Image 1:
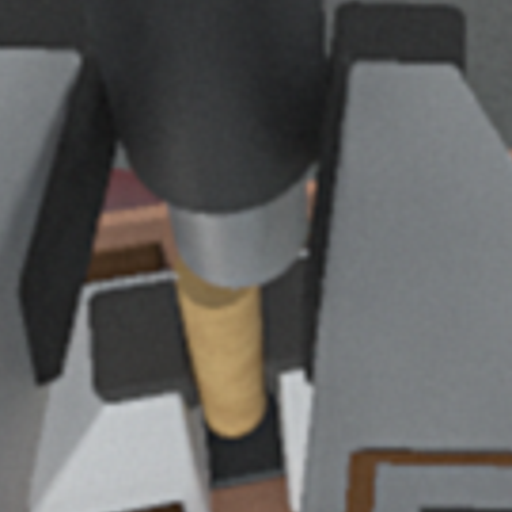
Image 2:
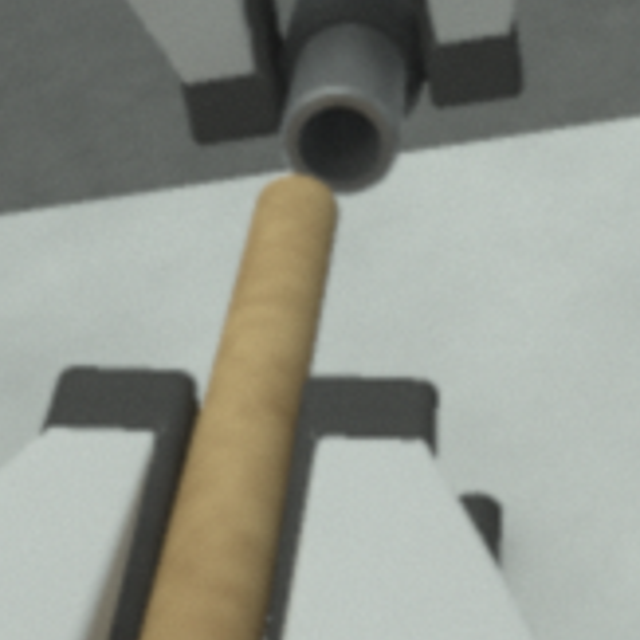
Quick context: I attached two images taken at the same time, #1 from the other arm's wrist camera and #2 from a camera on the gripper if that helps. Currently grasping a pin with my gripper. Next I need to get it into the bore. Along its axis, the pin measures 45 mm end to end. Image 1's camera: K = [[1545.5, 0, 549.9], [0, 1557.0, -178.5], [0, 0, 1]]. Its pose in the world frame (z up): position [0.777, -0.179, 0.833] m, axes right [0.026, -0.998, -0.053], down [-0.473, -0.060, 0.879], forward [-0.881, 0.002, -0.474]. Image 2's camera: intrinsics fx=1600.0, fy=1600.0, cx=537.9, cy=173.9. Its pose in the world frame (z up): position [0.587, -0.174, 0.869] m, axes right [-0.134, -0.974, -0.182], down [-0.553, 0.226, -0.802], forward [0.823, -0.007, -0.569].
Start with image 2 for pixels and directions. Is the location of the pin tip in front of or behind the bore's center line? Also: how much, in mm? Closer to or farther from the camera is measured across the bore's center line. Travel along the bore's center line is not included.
behind, 1.5 mm
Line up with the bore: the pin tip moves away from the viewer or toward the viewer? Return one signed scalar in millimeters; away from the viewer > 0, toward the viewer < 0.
-1.5
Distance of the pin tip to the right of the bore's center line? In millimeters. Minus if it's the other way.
-1.9
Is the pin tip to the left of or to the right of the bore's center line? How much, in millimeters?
left, 1.9 mm
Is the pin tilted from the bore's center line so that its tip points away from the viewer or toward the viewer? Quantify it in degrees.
toward, 7 degrees
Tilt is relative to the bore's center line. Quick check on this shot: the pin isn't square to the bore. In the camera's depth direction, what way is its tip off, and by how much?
Toward the camera, 7°
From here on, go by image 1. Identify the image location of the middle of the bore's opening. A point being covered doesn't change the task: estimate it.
[242, 225]
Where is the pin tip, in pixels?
[216, 267]
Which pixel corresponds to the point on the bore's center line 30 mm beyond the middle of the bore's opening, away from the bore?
[267, 387]
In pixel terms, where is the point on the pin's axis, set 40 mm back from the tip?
[233, 392]
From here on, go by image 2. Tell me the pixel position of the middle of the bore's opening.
[339, 144]
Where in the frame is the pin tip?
[297, 210]
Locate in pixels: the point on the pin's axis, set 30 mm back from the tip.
[222, 550]
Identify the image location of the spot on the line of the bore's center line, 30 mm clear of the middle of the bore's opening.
[300, 374]
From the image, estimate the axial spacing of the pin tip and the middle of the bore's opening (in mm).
8.4 mm
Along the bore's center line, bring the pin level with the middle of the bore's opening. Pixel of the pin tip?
[308, 157]
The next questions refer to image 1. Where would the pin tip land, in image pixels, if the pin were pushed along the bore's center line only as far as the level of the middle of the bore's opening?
[206, 213]
